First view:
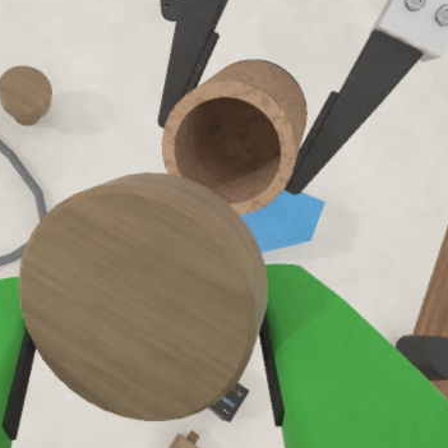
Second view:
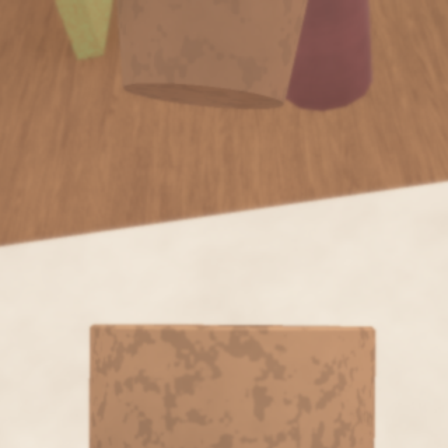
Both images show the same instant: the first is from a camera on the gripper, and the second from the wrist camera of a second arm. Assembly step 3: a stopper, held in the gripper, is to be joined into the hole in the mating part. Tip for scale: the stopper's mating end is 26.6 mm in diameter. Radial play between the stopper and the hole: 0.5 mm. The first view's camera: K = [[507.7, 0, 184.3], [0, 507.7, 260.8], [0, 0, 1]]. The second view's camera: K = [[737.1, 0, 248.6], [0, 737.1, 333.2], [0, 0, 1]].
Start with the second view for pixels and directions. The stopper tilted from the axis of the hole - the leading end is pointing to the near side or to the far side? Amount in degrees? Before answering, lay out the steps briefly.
Leading end at (204, 97)
10 mm back along its center line: (210, 19)
If it were straight, that would be at (204, 22)
The difference has a component of 5.1 px to the near side
At about 3.04 px/mm, that's 5.1 / 3.04 = 1.7 mm
Its back end leans asin(1.7 / 10) = 10° that way, so its leading end points to the far side
Answer: 10° to the far side

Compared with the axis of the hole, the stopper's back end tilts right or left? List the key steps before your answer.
Leading end at (204, 97)
10 mm back along its center line: (210, 19)
If it were straight, that would be at (204, 22)
The difference has a component of 5.6 px right
At about 7.49 px/mm, that's 5.6 / 7.49 = 0.7 mm
Its back end leans asin(0.7 / 10) = 4° that way, so its leading end points left
Answer: Right

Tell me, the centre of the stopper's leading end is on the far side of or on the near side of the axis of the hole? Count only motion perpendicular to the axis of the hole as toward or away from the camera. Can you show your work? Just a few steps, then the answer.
The second view: leading end at (204, 97), hole at (233, 325)
The first view: leading end at (194, 244), hole at (226, 153)
Let g be the gap along the axis, d the offset away from the second view's camera, and s the offset to the right in the second view
s ≈ -4.0 mm
In the second view it looks 30.8 mm out along the axis: 1.0 g + 0.01 d = 30.8
In the first view it looks 19.0 mm out along the axis: 0.35 g + 0.92 d + 0.17 s = 19.0
Solving: g = 30.7 mm, d = 9.7 mm
Answer: Far side

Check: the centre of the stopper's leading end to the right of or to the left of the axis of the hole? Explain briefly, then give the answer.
Leading end at (204, 97), hole at (233, 325)
Gap along the axis ≈ 30.7 mm
Pushed straight in, it lands at (202, 324)
Its miss has a component of 30.8 px left
Scale that way ≈ 7.74 px/mm
Offset = 30.8 / 7.74 = 4.0 mm
Answer: Left
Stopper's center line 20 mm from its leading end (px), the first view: (165, 274)
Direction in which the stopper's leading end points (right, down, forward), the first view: [0.28, -0.30, 0.91]
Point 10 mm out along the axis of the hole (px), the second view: (234, 243)
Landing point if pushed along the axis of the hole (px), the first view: (224, 192)

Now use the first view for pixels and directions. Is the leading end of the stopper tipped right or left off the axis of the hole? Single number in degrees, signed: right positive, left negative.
0

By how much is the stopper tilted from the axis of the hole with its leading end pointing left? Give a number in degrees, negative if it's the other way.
0
